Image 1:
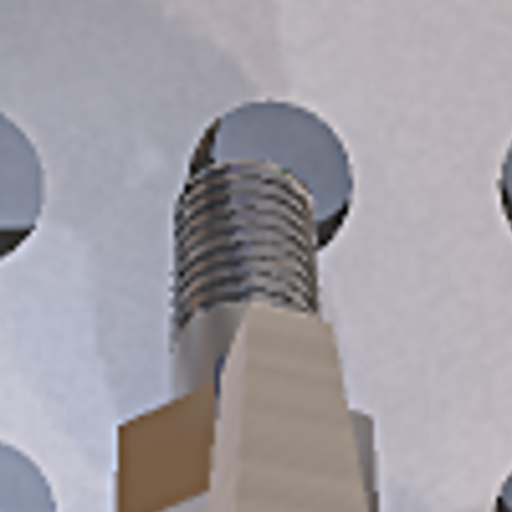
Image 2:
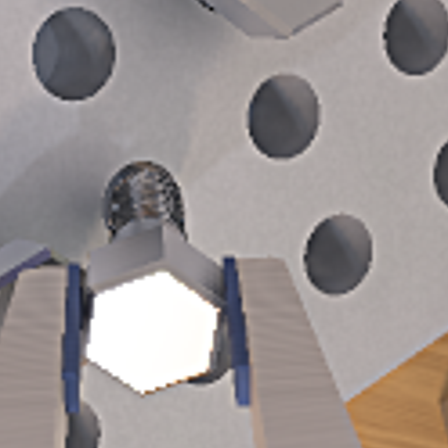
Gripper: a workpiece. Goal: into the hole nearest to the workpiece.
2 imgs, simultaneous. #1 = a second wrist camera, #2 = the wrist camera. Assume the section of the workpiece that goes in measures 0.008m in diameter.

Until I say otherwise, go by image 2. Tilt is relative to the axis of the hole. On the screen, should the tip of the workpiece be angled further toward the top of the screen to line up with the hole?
No

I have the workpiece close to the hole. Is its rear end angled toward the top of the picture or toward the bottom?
Bottom

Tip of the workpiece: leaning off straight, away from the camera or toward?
Away

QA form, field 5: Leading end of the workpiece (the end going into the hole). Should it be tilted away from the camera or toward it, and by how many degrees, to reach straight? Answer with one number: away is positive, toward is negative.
-22°

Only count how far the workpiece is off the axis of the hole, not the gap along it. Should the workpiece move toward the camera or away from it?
away

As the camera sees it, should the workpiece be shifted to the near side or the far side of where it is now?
the far side

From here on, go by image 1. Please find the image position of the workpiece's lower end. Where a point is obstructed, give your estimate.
(244, 210)

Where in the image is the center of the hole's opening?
(269, 184)

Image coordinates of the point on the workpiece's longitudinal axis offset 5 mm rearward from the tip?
(245, 271)

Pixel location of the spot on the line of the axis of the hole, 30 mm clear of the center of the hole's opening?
(214, 277)

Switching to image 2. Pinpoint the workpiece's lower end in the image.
(146, 204)

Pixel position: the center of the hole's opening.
(142, 205)

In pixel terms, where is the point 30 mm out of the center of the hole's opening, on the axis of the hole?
(298, 240)

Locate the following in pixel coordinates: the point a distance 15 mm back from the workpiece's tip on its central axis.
(149, 269)

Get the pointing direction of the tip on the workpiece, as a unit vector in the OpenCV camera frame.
[0.01, -0.54, 0.84]

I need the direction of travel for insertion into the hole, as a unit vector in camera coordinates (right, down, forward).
[-0.45, -0.23, 0.86]

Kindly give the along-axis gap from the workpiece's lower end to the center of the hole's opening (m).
0.004

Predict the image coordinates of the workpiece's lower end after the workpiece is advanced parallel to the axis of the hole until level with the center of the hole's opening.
(130, 200)

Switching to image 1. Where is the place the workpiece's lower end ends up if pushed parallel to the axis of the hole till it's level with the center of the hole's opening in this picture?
(250, 201)

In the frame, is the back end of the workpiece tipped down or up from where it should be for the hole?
down

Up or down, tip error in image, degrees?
Up 32°
